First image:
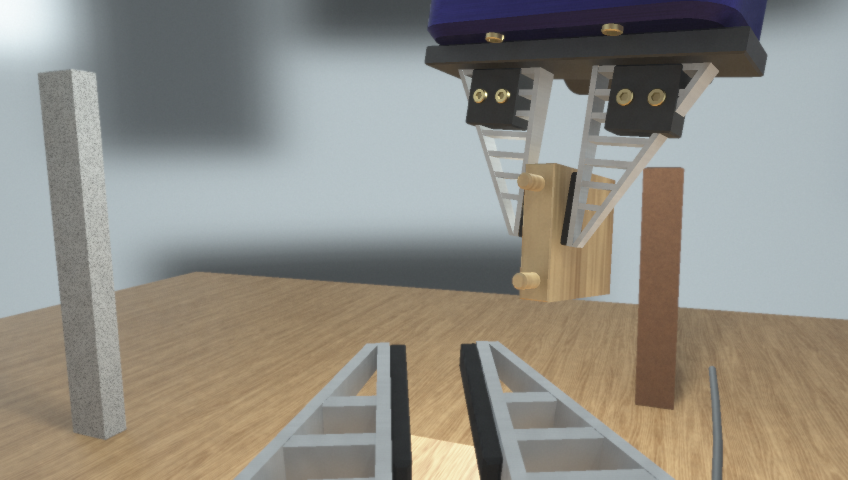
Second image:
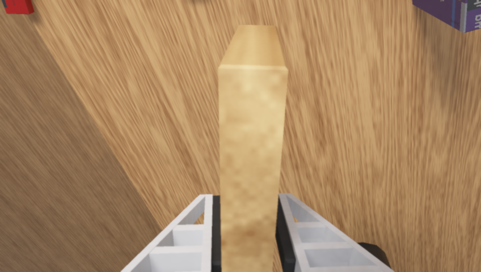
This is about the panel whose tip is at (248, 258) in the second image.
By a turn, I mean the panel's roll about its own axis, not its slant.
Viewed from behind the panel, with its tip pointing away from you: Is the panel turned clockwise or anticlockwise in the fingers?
Clockwise
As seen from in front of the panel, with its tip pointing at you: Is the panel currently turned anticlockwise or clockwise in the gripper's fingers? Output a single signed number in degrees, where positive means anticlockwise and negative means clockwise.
7
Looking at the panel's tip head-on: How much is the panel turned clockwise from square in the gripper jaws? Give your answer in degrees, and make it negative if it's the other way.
-7
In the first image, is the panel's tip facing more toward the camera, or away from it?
Toward
